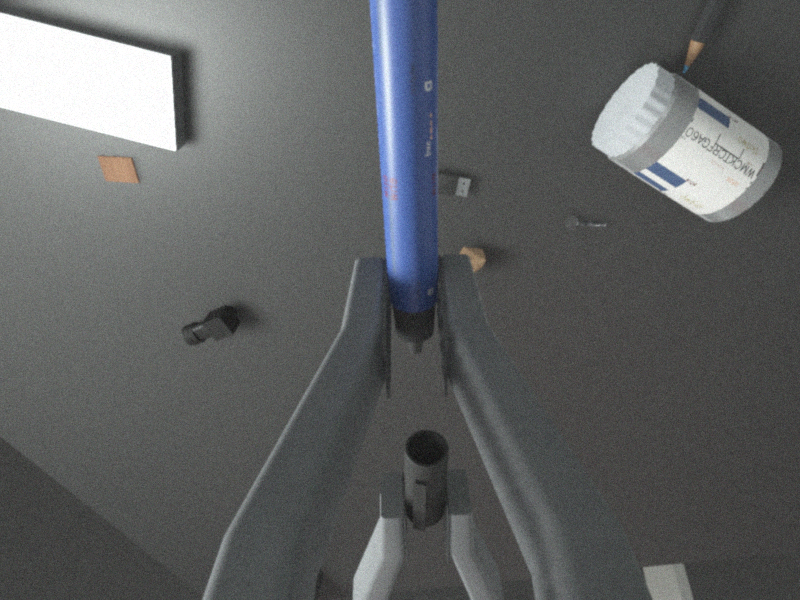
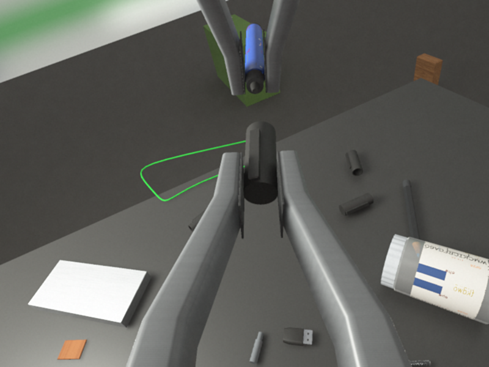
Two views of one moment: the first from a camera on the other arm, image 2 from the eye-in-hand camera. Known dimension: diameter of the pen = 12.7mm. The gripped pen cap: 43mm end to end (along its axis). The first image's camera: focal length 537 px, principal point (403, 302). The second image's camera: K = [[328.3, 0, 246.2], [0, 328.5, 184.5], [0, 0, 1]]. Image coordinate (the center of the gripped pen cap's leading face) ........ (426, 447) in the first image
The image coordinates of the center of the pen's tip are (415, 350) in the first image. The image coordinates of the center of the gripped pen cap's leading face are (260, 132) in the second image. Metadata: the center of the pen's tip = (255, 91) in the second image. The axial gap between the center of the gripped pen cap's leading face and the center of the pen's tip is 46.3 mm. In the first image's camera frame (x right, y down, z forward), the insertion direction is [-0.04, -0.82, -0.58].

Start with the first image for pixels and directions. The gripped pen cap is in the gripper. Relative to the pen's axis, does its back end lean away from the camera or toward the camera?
Away
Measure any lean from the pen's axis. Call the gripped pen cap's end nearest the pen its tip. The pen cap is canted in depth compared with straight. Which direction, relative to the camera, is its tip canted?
Toward the camera
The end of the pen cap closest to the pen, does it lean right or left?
It leans right.
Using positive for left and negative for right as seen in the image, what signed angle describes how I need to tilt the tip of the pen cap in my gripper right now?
2°
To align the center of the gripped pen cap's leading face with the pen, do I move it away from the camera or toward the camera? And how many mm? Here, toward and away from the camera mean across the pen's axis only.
Toward, 0.7 mm
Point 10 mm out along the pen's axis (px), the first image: (416, 374)
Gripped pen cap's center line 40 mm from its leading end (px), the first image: (424, 504)
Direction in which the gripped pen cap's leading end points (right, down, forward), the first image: [-0.01, -0.76, -0.66]
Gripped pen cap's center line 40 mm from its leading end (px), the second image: (260, 189)
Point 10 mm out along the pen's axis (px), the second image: (255, 99)
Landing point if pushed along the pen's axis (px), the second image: (259, 92)
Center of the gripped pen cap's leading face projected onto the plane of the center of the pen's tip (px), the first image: (424, 348)
